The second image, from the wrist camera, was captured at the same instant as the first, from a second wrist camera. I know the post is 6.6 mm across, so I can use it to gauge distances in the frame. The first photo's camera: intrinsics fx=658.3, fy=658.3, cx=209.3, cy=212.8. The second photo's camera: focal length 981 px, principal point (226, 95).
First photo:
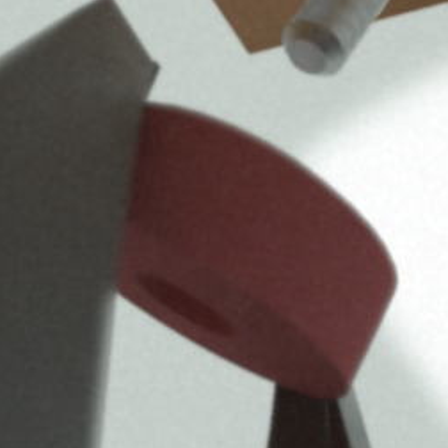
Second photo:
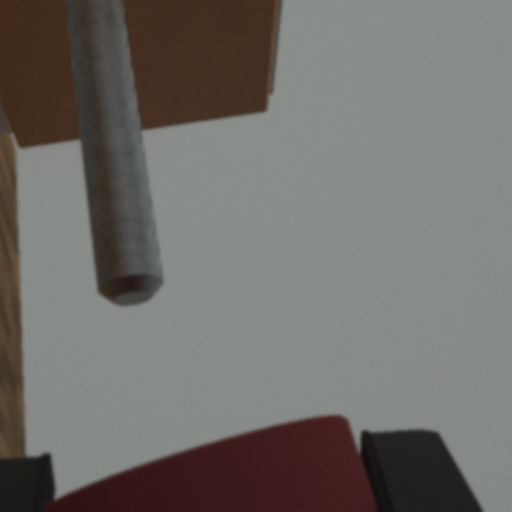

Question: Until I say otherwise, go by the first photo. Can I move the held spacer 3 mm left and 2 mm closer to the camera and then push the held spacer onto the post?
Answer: No. Tilt the held spacer's rear end 3.3° left and 6.7° closer to the camera, pivoting on its leading end. Then make that move, and guide it straight on.
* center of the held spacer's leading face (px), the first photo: (241, 213)
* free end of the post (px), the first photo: (306, 57)
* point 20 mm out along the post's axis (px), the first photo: (191, 214)
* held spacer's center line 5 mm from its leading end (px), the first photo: (212, 261)
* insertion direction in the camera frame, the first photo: [0.52, -0.73, 0.44]
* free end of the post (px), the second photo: (132, 298)
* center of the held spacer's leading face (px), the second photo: (197, 464)
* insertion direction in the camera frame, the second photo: [-0.17, -0.86, 0.49]
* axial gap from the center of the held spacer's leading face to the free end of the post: 16 mm
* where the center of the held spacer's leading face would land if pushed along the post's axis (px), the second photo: (171, 292)
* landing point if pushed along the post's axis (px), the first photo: (326, 89)
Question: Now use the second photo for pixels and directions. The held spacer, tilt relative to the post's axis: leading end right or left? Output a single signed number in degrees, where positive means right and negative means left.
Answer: -6.4
